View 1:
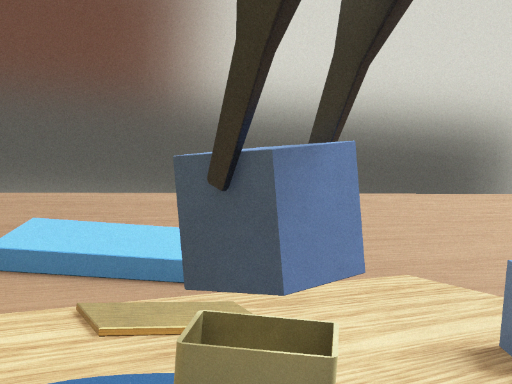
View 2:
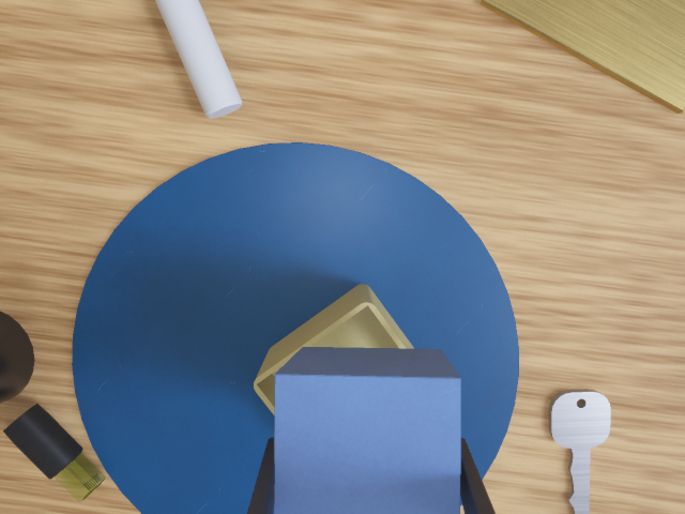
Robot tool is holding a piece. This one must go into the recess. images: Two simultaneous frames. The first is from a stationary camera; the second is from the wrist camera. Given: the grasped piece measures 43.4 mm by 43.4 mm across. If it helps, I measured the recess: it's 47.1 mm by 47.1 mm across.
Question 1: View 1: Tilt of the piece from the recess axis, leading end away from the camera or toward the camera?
Toward
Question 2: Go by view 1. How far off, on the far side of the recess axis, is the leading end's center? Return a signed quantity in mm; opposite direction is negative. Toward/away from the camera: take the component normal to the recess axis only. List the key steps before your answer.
View 1: leading end at (275, 281), recess at (262, 331)
View 2: leading end at (370, 416), recess at (352, 398)
Let g be the gap along the axis, d the offset away from view 1's camera, and s the offset to the right in view 1
s ≈ 3.1 mm
In view 1 it looks 17.1 mm out along the axis: 0.97 g + 0.23 d = 17.1
In view 2 it looks 5.6 mm across the axis (right is positive): 0.8 d + 0.6 s = 5.6
Solving: g = 16.5 mm, d = 4.7 mm
So: 4.7
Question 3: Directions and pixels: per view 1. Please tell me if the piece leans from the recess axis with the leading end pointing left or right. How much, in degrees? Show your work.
Leading end at (275, 281)
30 mm back along its center line: (268, 193)
If it were straight, that would be at (282, 193)
The difference has a component of 14.0 px left
At about 2.98 px/mm, that's 14.0 / 2.98 = 4.7 mm
Its rear end leans asin(4.7 / 30) = 9° that way, so its leading end points right
So: Right, 9°
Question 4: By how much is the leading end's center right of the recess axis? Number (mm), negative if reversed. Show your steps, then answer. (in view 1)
Leading end at (275, 281), recess at (262, 331)
Gap along the axis ≈ 16.5 mm
Pushed straight in, it lands at (271, 329)
Its miss has a component of 9.1 px right
Scale that way ≈ 2.97 px/mm
Offset = 9.1 / 2.97 = 3.1 mm
So: 3.1
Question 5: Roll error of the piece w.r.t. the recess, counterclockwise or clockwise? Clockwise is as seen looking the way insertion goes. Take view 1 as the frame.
Clockwise
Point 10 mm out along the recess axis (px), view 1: (264, 302)
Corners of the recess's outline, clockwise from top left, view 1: (203, 310), (333, 322), (332, 356), (181, 342)
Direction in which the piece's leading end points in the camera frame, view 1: [0.08, 0.99, 0.06]
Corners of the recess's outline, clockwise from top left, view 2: (256, 384), (367, 305), (447, 413), (337, 488)
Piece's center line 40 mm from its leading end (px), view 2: (366, 461)
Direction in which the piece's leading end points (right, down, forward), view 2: [0.08, 0.00, 1.00]
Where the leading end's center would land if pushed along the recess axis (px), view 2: (368, 397)
